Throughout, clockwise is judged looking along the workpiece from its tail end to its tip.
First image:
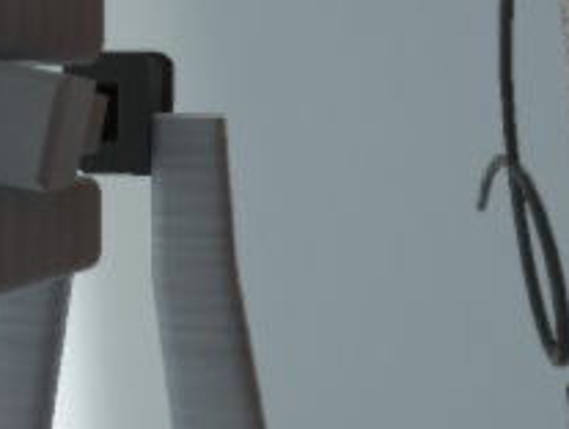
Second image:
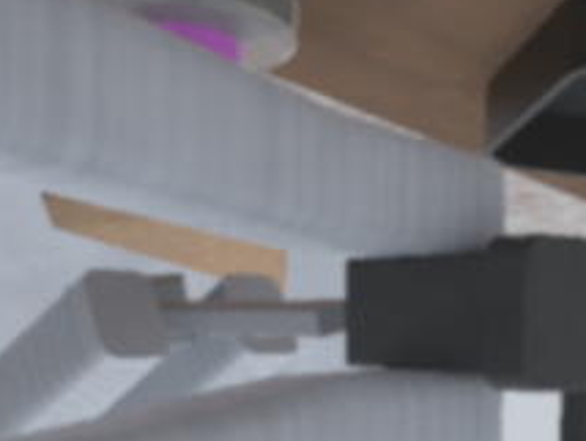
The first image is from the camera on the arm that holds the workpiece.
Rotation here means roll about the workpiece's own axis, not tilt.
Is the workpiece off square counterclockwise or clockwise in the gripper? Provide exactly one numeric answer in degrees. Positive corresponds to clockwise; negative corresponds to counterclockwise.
+11
